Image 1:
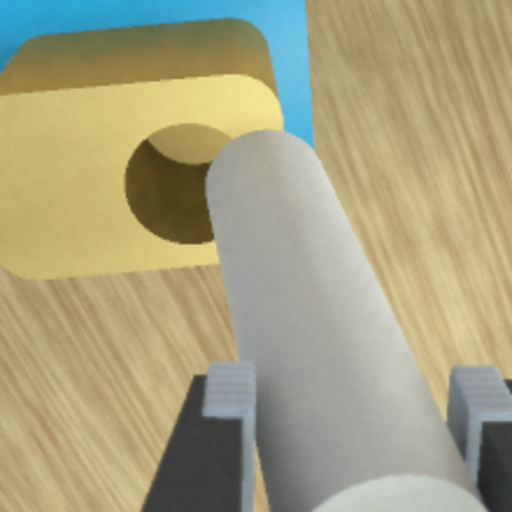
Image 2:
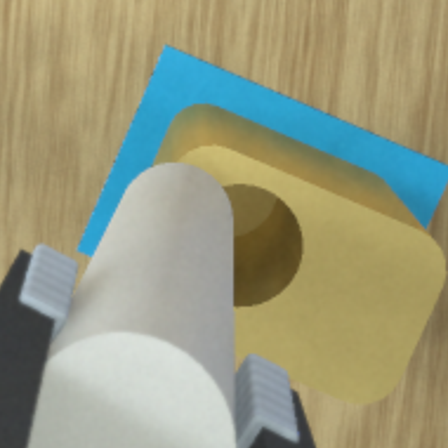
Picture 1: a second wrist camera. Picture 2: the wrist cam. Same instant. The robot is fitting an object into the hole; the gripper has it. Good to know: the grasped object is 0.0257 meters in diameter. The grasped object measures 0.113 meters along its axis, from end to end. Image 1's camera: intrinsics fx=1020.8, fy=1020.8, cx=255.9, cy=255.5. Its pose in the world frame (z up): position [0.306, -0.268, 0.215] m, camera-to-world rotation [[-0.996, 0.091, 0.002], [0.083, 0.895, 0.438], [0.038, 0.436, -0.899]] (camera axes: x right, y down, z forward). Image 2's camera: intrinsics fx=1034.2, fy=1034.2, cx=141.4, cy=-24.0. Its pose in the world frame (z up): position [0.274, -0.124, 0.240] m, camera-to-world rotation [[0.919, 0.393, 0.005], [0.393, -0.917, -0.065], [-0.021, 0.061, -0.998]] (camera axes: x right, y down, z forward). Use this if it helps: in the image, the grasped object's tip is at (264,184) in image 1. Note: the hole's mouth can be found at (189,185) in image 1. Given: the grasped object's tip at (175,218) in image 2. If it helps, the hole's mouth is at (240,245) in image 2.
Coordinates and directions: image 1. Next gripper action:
Tilt the object's tail end 5 deg left, pivoting on its tip. Move the object 16.1 mm left. Then guide it straight in.
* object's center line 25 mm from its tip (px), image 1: (281,235)
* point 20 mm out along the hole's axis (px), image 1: (187,223)
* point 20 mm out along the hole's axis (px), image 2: (247,276)
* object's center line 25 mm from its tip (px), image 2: (169,247)
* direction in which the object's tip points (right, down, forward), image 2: [0.09, 0.00, 1.00]
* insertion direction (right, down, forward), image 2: [0.02, -0.06, 1.00]
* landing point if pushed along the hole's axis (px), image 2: (175,216)
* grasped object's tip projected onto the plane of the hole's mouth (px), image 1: (264,180)
